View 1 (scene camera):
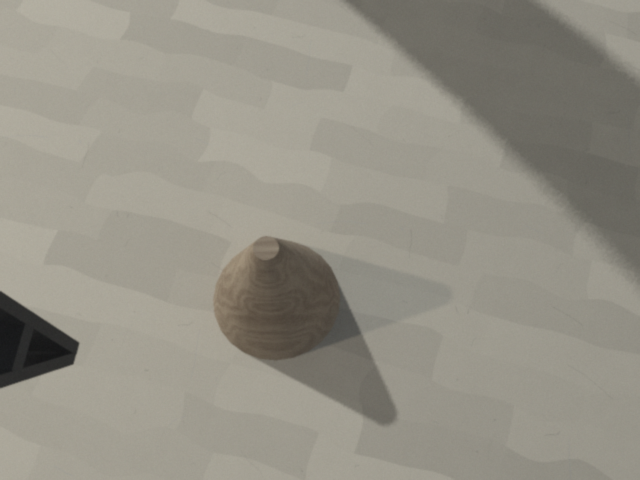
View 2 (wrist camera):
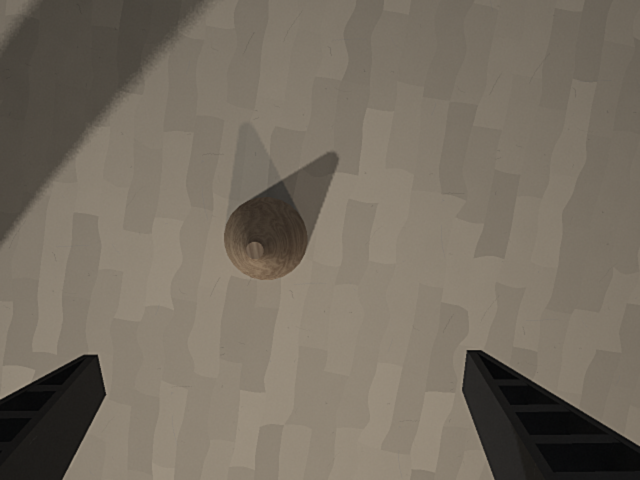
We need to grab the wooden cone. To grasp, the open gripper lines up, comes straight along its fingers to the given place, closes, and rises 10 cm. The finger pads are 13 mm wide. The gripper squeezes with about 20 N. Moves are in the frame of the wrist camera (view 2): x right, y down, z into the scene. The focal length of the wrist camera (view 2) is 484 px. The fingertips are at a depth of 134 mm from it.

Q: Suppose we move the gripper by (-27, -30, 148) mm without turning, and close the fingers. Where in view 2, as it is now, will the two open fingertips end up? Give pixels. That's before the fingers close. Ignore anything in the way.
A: (170, 252) and (342, 250)

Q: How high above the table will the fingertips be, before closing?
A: 28 mm

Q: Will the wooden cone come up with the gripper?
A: Yes

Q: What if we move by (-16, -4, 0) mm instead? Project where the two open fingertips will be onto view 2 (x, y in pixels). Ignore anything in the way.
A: (44, 361) and (407, 357)
